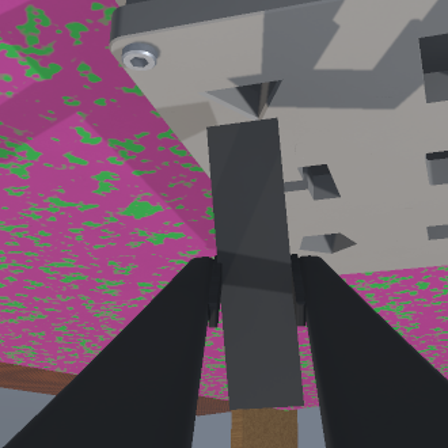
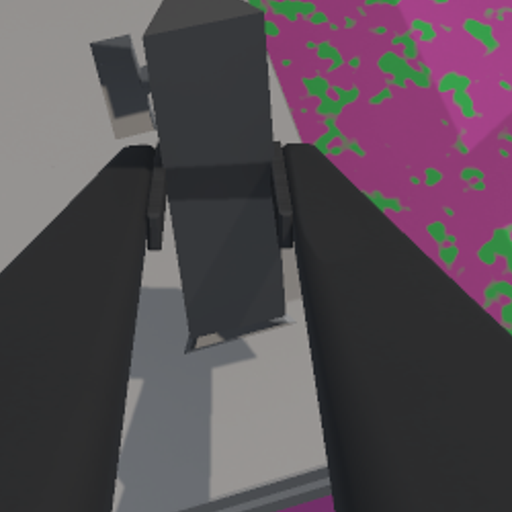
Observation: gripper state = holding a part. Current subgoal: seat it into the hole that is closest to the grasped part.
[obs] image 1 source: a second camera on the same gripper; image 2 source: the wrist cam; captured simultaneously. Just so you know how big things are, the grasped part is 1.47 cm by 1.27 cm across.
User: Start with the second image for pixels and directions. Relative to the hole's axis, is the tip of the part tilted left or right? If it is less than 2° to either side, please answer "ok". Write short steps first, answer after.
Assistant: Tip at (231, 305)
50 mm back along its center line: (200, 43)
If it were straight, that would be at (236, 137)
The difference has a component of 40.1 px left
At about 8.41 px/mm, that's 40.1 / 8.41 = 4.8 mm
Its tail end leans asin(4.8 / 50) = 6° that way, so its tip points right
=> Right
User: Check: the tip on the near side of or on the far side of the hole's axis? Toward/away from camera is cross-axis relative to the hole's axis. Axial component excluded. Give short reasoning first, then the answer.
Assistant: The second image: tip at (231, 305), hole at (231, 307)
The first image: tip at (246, 126), hole at (246, 99)
Let g be the gap along the axis, d the offset away from the second image's camera, and s the offset to the right in the second image
s ≈ 0.0 mm
In the second image it looks 0.2 mm out along the axis: 0.37 g + 0.93 d = 0.2
In the first image it looks 5.4 mm out along the axis: 0.85 g + 0.52 d - 0.01 s = 5.4
Solving: g = 8.2 mm, d = -3.1 mm
=> Near side
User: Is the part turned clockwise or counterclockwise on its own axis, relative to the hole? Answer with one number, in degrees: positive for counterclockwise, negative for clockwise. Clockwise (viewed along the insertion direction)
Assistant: -2
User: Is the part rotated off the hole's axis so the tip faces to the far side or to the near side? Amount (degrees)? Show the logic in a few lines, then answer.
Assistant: If it were straight, the part would be seen about 22° from end-on
It's seen about 40° from end-on
Its tail end leans 40 - 22 = 18° to the far side, so its tip points to the near side
=> Near side, 18°
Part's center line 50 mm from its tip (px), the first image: (268, 373)
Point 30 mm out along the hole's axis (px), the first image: (246, 230)
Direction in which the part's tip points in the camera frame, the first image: [-0.09, -0.99, 0.11]
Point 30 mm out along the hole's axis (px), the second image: (233, 223)
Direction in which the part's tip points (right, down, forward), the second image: [0.08, 0.78, 0.62]
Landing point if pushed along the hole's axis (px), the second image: (231, 326)
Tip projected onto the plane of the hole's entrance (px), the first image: (246, 91)
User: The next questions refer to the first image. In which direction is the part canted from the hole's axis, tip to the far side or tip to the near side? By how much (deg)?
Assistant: Near side, 17°
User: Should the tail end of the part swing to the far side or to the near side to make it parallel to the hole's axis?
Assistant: Near side
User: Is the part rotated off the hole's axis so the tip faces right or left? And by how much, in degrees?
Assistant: Left, 5°
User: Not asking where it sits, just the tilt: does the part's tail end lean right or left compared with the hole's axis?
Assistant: Right
